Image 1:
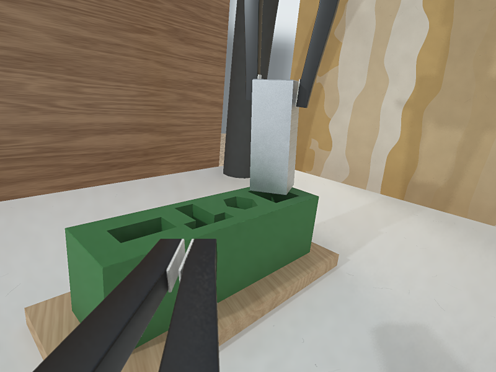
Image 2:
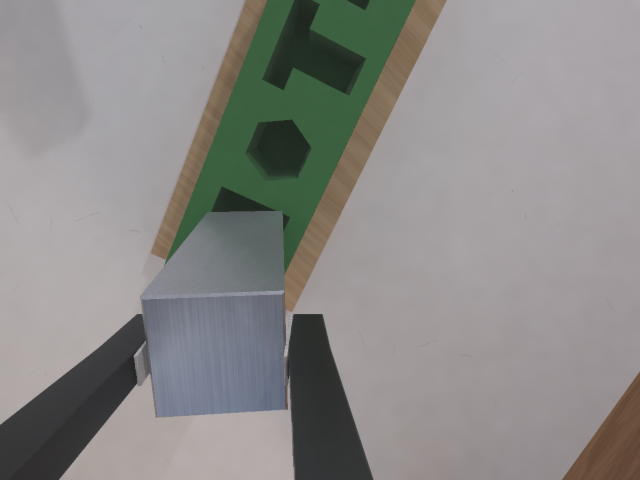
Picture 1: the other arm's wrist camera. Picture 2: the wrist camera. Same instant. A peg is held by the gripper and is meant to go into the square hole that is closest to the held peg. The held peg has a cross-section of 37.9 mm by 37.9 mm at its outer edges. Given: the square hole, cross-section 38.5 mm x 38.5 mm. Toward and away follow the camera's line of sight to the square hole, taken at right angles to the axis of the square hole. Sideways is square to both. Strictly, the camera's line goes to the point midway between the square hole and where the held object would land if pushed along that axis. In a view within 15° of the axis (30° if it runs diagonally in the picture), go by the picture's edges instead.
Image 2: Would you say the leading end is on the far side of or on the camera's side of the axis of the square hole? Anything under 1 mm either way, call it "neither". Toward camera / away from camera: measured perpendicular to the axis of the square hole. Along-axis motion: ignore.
far side
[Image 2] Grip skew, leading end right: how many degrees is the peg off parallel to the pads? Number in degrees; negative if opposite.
-5
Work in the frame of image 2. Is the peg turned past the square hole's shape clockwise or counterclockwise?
counterclockwise
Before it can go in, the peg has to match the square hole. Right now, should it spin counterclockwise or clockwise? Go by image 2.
clockwise
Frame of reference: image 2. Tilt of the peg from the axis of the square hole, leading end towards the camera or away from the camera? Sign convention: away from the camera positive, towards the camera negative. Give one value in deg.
3
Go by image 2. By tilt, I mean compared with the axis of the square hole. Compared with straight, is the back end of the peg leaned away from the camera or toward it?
Toward the camera
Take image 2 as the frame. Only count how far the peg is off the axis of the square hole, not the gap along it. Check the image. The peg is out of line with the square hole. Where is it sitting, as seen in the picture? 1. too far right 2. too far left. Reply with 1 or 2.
1
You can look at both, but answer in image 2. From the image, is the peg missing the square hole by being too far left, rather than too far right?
No
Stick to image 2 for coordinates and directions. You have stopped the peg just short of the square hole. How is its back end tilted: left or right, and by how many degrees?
Right, 3°
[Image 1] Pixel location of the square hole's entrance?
(273, 193)
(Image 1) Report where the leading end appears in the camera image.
(272, 188)
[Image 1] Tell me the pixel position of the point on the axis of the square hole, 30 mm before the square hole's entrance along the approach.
(277, 165)
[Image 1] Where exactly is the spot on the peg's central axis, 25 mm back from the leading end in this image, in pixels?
(273, 164)
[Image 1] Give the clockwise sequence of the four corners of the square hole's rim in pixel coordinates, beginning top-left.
(247, 191), (271, 185), (299, 195), (276, 203)
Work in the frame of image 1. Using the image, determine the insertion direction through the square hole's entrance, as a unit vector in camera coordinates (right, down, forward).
[-0.10, 0.95, 0.29]
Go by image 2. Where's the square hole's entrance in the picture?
(242, 234)
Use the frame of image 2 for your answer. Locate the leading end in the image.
(247, 246)
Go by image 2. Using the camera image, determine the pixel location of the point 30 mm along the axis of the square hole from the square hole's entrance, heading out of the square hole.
(231, 251)
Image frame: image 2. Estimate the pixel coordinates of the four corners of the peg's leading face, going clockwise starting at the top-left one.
(209, 213), (281, 211), (282, 277), (214, 280)
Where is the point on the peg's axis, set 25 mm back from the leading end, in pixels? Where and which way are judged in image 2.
(243, 261)
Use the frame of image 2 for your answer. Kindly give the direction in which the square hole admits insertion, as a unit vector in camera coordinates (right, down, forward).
[-0.02, -0.28, 0.96]
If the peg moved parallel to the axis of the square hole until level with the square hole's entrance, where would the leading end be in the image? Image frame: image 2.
(248, 244)
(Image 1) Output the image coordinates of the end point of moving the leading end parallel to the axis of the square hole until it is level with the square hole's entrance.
(272, 191)
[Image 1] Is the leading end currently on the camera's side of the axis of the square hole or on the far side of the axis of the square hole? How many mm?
6.1 mm to the far side
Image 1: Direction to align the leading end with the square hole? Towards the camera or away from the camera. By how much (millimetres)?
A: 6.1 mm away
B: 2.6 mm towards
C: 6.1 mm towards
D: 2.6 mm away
C
